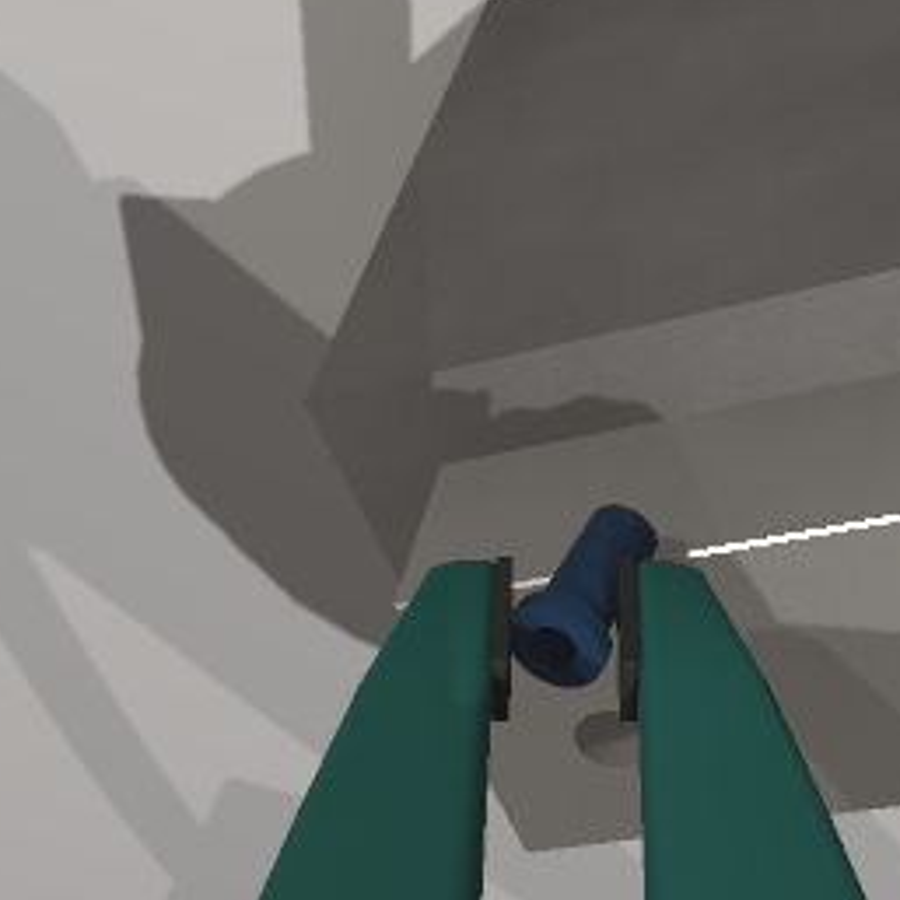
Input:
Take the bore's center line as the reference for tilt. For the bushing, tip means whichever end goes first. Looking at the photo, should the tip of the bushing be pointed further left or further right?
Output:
It should be pointed further left.

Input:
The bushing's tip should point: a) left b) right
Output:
a

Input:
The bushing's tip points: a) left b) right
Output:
b

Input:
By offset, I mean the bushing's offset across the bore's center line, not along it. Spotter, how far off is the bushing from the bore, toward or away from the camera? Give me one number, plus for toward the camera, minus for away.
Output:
+29.2 mm

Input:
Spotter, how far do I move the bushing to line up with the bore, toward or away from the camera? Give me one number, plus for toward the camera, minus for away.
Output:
-29.2 mm
